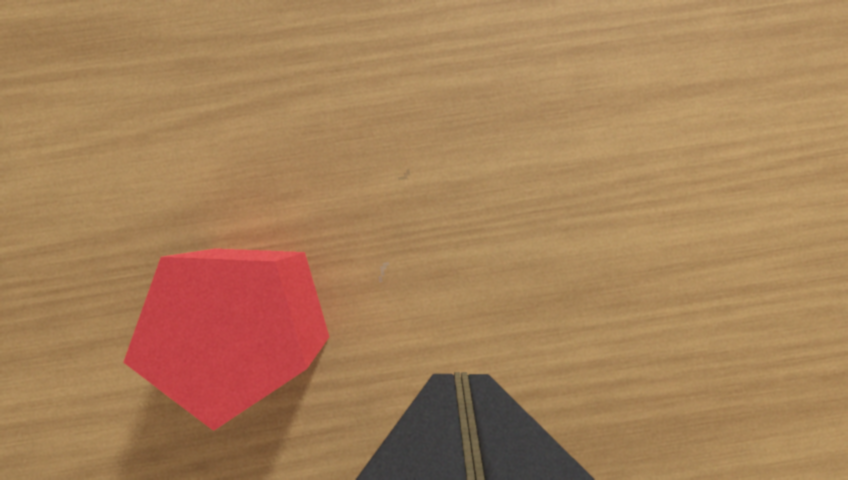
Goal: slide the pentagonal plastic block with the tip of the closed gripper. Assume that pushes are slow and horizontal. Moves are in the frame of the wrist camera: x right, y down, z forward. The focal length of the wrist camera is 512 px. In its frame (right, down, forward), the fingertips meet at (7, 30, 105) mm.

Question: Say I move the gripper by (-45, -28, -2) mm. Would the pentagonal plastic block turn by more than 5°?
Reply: Yes.

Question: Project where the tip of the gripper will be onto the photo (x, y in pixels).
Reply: (234, 251)

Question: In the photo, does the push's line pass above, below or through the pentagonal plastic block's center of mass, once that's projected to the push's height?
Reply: Above it
